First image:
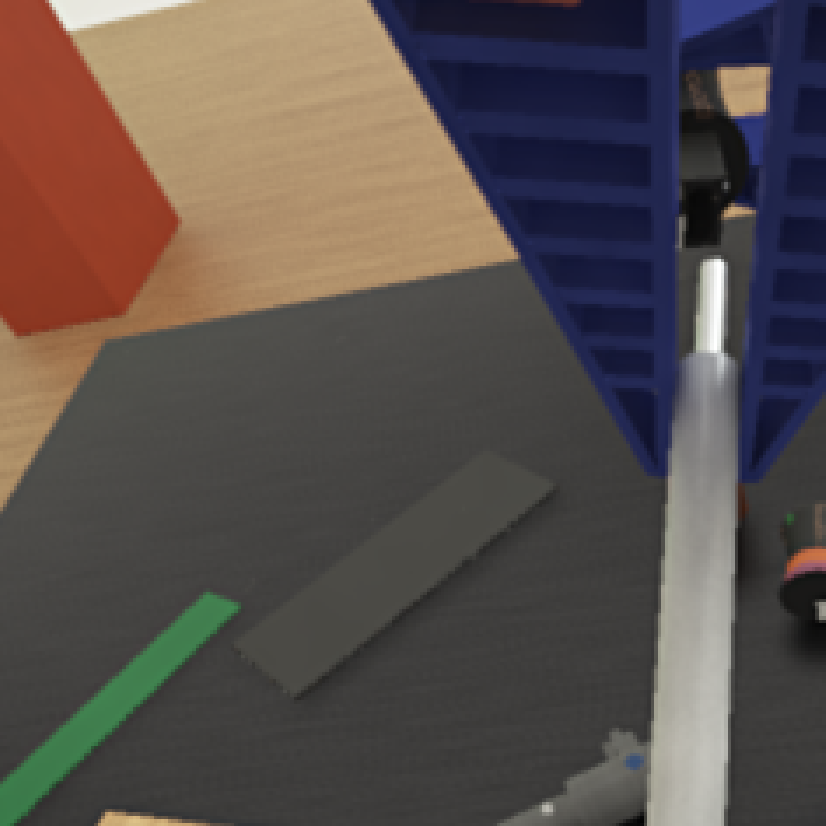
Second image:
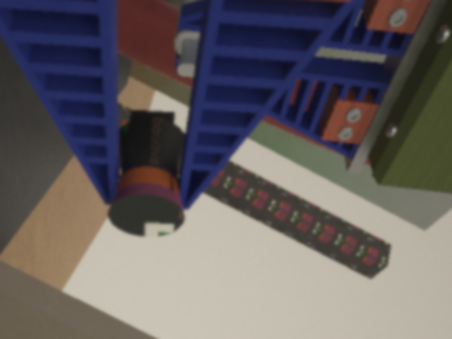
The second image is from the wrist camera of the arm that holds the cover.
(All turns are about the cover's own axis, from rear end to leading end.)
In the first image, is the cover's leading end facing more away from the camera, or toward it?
Toward
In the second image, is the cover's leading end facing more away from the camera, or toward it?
Away
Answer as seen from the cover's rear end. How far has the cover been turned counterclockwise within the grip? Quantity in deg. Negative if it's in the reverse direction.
1
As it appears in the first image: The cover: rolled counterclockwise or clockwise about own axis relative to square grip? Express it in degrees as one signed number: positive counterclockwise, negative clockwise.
-1
